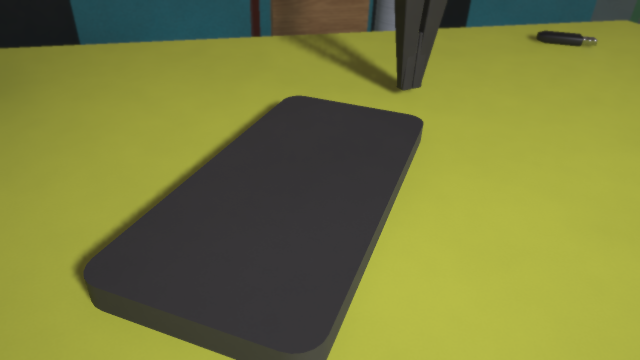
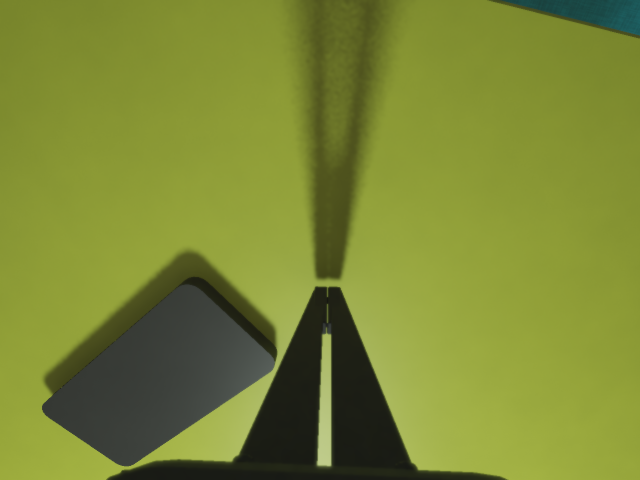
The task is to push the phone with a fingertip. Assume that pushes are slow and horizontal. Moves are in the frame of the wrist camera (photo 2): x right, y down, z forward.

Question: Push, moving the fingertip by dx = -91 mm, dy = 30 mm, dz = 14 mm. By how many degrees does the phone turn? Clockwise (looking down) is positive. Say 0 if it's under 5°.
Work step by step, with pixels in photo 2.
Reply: The push goes from [327, 291] to [181, 335].
In photo 2, it goes mostly left.
The center of mass is at [156, 382].
The push's line passes above the center of mass.
Pushing left, above the center of mass, turns it counterclockwise.
Answer: -11

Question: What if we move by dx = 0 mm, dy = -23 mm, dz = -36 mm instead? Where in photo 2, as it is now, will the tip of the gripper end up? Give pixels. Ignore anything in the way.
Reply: [329, 255]

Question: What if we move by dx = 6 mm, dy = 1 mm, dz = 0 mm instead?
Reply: [338, 293]

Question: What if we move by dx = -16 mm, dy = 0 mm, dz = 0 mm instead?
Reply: [299, 291]
